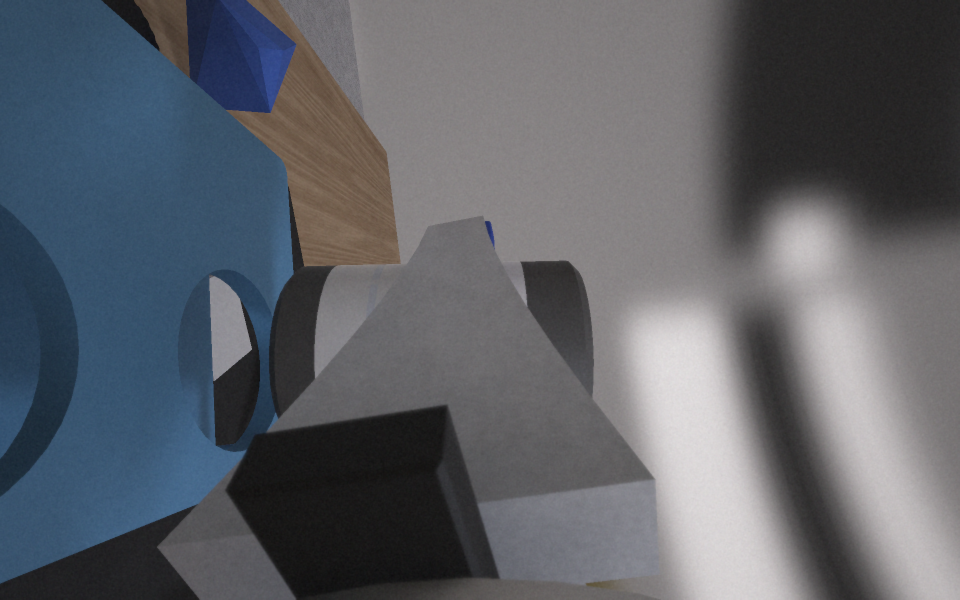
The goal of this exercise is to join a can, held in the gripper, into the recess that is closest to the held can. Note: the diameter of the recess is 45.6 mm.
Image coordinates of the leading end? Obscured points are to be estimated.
(301, 354)
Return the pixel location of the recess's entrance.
(238, 358)
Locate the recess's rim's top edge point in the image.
(230, 270)
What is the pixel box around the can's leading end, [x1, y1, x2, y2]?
[268, 274, 325, 437]
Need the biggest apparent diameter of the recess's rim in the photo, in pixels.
182 px
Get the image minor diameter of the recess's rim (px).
103 px
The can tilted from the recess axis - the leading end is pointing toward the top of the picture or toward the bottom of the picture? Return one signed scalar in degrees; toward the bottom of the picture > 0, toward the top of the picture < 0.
-6
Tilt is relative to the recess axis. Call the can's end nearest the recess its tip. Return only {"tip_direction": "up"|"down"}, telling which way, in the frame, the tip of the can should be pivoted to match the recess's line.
{"tip_direction": "down"}
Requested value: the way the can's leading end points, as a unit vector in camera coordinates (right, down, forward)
[-1.00, 0.02, -0.01]
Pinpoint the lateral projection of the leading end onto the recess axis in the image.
(304, 350)
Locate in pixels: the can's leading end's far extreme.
(326, 350)
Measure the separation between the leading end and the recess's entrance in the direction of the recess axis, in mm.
17.2 mm
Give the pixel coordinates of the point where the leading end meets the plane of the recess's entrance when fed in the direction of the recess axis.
(235, 363)
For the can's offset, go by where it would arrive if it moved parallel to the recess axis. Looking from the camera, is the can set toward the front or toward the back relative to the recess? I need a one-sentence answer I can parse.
It is set toward the front.
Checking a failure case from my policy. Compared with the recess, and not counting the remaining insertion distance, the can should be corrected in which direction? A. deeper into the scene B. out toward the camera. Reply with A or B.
A
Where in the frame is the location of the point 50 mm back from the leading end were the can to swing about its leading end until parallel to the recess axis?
(502, 329)
